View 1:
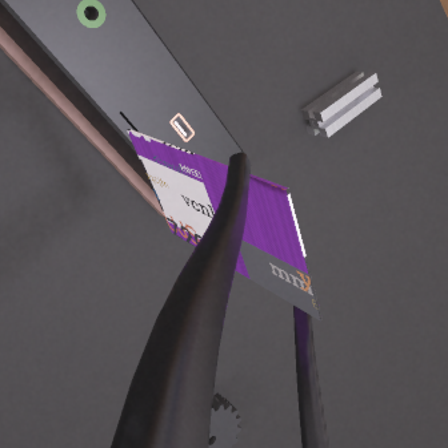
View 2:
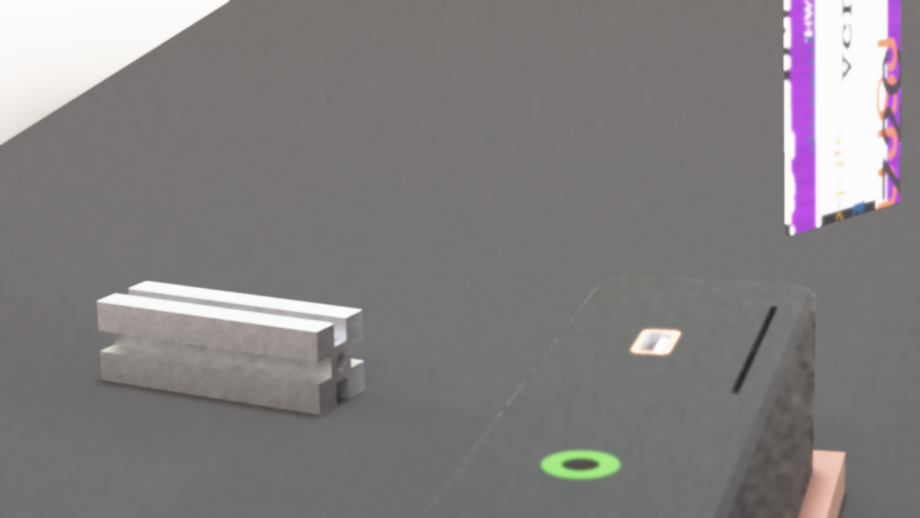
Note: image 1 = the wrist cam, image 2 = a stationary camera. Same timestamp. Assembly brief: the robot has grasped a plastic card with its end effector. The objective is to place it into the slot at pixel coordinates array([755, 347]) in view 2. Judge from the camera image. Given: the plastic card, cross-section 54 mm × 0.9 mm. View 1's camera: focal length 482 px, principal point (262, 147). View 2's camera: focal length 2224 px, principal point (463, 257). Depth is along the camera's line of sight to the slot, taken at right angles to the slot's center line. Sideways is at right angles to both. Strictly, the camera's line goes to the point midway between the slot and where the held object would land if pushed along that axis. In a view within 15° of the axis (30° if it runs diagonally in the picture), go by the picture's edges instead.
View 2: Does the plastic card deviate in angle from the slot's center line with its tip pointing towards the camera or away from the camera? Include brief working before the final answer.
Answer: Tip at (846, 218)
30 mm back along its center line: (845, 45)
If it were straight, that would be at (850, 47)
The difference has a component of 3.6 px away from the camera
At about 0.95 px/mm, that's 3.6 / 0.95 = 3.8 mm
Its rear end leans asin(3.8 / 30) = 7° that way, so its tip points towards the camera
So: Towards

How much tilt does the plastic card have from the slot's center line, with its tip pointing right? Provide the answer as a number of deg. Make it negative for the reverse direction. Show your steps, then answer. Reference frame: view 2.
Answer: Tip at (846, 218)
30 mm back along its center line: (845, 45)
If it were straight, that would be at (850, 47)
The difference has a component of 3.7 px left
At about 5.92 px/mm, that's 3.7 / 5.92 = 0.6 mm
Its rear end leans asin(0.6 / 30) = 1° that way, so its tip points right
So: 1

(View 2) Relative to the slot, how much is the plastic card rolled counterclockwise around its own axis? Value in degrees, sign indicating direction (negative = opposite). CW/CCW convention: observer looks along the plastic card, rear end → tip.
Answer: -15

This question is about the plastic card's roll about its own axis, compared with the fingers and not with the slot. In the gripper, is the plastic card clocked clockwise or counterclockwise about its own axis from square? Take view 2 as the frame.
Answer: Clockwise

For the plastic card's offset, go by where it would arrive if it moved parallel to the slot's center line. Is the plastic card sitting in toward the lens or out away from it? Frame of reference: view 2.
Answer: in

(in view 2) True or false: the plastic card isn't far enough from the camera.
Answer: True

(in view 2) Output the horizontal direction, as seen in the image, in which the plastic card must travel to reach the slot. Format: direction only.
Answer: left
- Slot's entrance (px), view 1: (156, 153)
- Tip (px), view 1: (151, 184)
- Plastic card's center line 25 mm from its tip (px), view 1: (186, 201)
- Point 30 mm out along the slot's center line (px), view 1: (188, 165)
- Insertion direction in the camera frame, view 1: [-0.62, -0.15, 0.77]
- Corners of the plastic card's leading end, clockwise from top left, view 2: (788, 234), (893, 203), (897, 203), (793, 235)
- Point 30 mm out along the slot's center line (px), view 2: (757, 184)
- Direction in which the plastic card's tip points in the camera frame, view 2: [0.02, 0.99, 0.13]
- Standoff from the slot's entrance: 25.5 mm
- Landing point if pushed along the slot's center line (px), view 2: (843, 358)
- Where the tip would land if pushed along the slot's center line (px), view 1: (127, 172)
